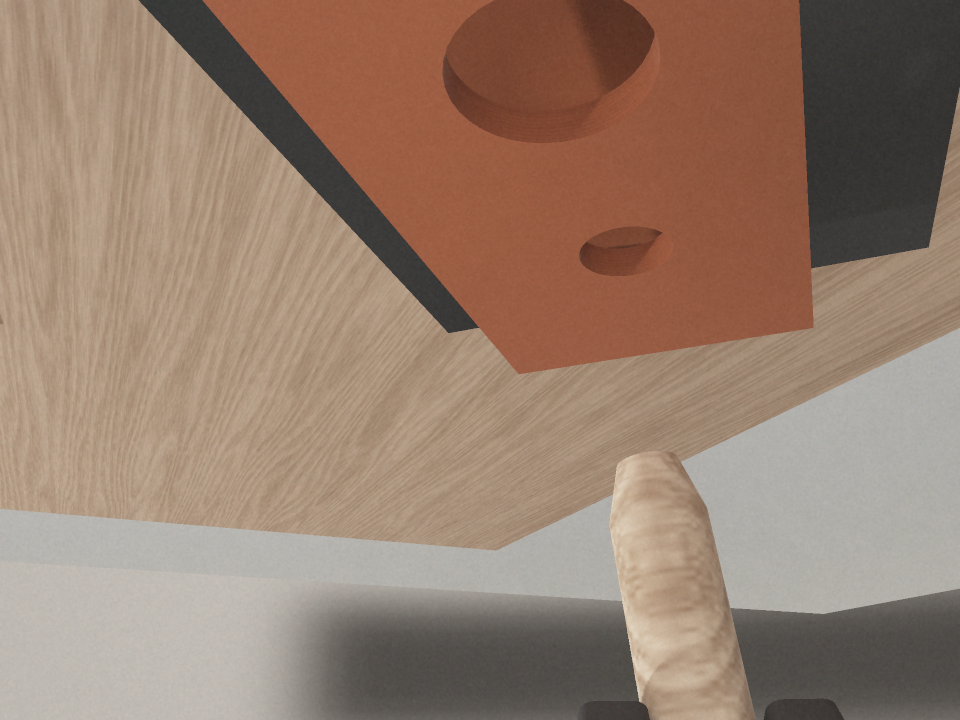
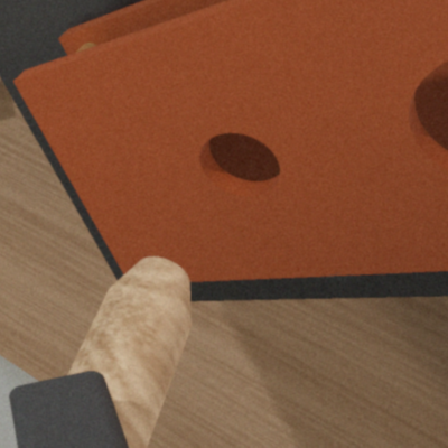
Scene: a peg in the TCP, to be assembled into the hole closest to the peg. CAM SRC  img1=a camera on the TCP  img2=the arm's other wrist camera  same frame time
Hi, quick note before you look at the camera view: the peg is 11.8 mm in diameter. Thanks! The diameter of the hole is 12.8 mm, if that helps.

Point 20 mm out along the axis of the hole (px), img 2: (196, 236)
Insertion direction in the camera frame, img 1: [-0.01, -0.91, 0.42]
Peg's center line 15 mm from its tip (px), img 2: (129, 355)
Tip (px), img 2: (162, 275)
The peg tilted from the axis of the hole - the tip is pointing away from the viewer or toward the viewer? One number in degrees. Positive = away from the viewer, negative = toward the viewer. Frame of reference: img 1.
3
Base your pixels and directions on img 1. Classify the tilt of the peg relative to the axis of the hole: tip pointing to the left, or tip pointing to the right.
Left
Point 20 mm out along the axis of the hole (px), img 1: (638, 387)
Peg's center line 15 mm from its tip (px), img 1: (671, 583)
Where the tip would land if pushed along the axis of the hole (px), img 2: (228, 166)
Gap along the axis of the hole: 29 mm
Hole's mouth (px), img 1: (625, 252)
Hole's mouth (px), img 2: (238, 165)
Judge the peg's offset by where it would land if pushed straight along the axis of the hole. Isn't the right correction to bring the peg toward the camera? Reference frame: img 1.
Yes
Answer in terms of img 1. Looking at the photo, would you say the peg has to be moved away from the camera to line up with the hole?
No
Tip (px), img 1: (647, 462)
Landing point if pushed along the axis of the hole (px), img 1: (627, 258)
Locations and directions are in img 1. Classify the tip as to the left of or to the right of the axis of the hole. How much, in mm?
0 mm
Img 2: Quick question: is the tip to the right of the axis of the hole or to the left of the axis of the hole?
Left
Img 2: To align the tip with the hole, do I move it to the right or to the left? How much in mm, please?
1 mm right
